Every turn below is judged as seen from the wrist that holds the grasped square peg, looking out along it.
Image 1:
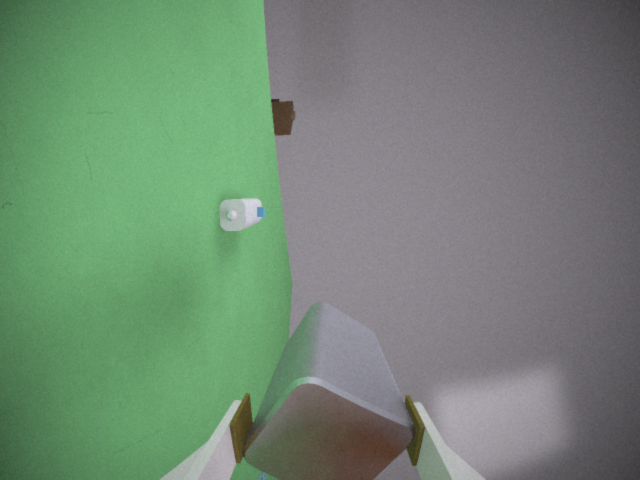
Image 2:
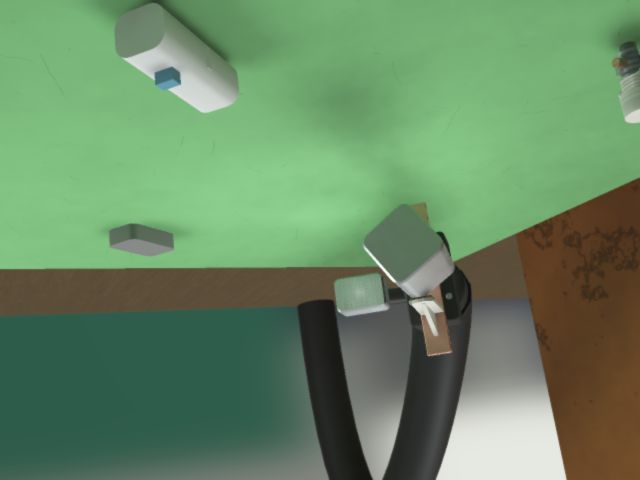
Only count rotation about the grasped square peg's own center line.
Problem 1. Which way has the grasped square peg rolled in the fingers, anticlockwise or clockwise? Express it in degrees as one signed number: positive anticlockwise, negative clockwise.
-31
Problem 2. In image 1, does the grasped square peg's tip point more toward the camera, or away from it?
Away
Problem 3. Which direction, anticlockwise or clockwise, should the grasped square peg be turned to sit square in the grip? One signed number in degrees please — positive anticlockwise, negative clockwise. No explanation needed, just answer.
31
